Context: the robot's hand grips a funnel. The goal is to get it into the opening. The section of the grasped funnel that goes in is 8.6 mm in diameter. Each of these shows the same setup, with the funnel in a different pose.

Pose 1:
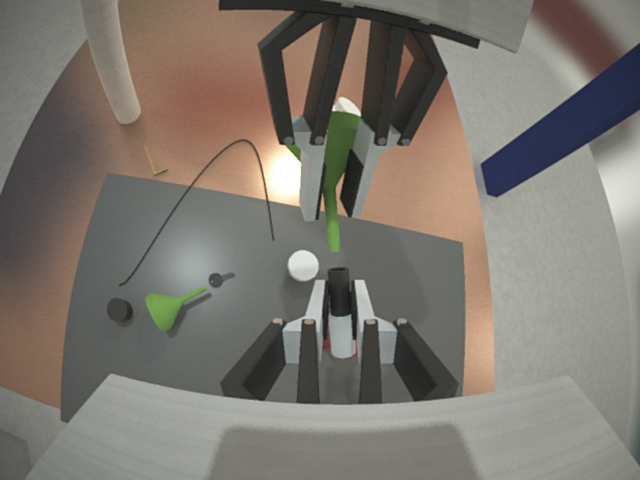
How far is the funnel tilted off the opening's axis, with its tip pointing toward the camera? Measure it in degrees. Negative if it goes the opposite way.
4
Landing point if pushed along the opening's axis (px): [336, 267]
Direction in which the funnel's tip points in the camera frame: [0.09, 0.99, 0.07]

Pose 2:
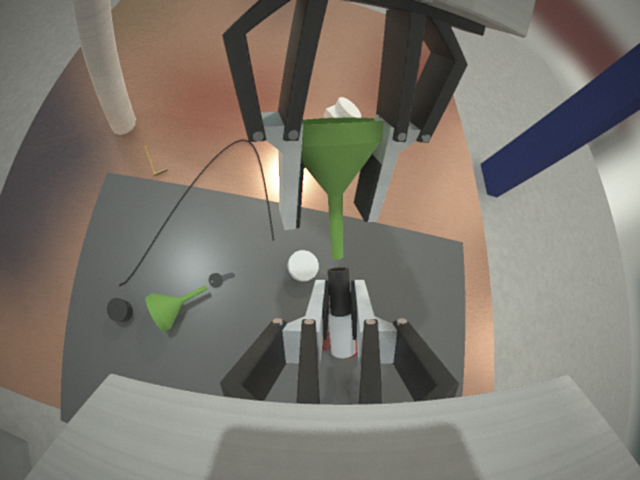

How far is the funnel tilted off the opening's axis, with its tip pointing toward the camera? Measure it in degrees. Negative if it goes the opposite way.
-19
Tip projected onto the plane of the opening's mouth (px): [338, 269]
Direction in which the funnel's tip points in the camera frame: [0.04, 0.89, 0.45]

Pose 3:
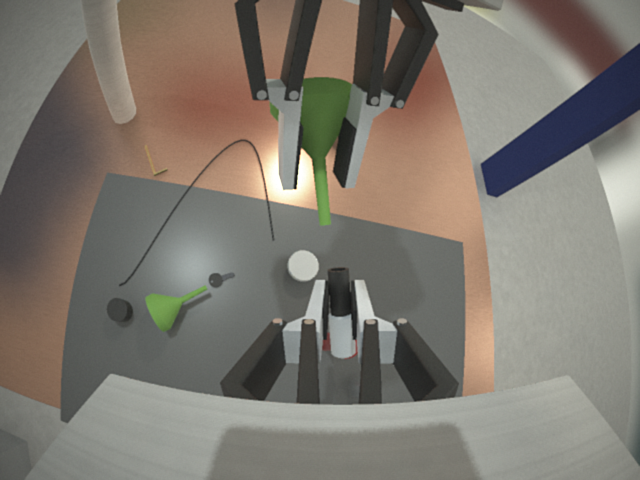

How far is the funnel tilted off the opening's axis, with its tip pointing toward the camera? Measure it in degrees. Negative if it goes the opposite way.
-1
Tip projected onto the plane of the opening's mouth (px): [328, 271]
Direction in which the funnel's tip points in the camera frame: [0.10, 0.98, 0.14]

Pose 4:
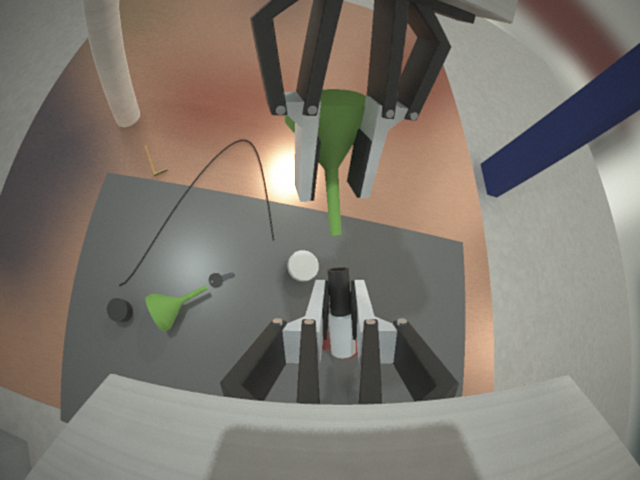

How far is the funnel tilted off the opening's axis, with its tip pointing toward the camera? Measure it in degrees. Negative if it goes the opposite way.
0
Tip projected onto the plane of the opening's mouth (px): [338, 269]
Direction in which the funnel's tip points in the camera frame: [0.07, 0.99, 0.13]

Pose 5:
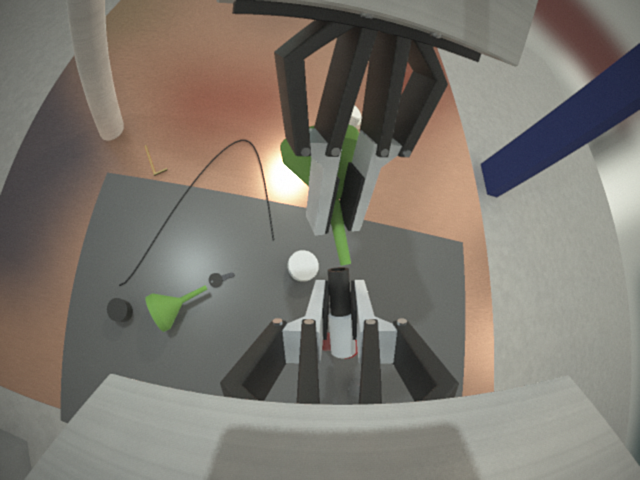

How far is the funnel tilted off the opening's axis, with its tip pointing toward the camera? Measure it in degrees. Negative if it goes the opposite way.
10
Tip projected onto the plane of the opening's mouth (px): [346, 269]
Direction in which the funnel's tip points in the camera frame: [0.20, 0.98, -0.04]

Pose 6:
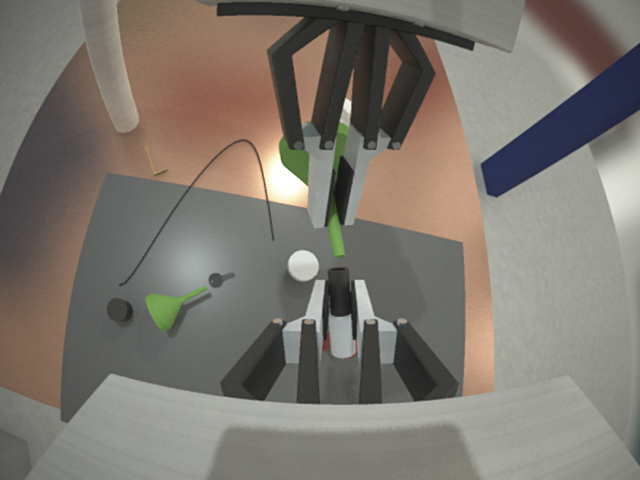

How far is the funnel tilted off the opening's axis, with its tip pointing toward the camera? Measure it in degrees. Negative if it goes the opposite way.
22
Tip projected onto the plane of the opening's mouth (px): [340, 271]
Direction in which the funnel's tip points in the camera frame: [0.19, 0.95, -0.26]

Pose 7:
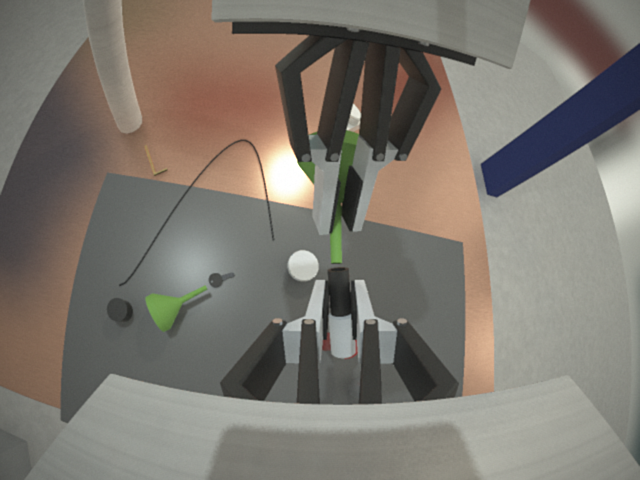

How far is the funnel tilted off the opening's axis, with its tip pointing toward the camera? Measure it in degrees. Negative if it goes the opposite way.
20
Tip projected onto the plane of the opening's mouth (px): [336, 268]
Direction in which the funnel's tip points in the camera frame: [0.02, 0.97, -0.22]

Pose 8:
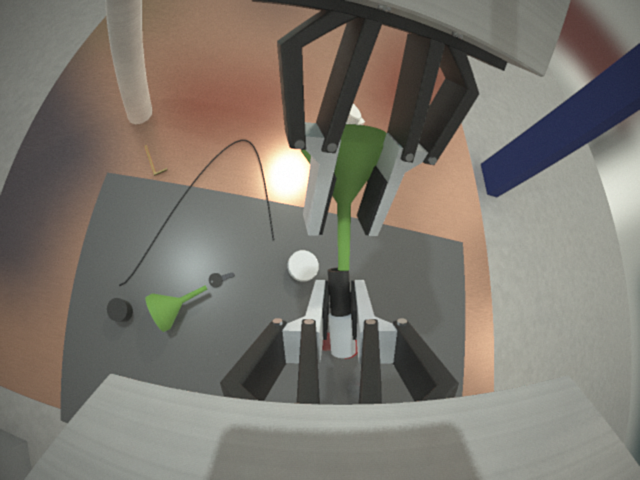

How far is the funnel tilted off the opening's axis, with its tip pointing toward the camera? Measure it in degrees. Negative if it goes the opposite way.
1
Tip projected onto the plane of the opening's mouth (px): [343, 270]
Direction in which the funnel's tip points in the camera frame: [0.00, 0.99, 0.11]
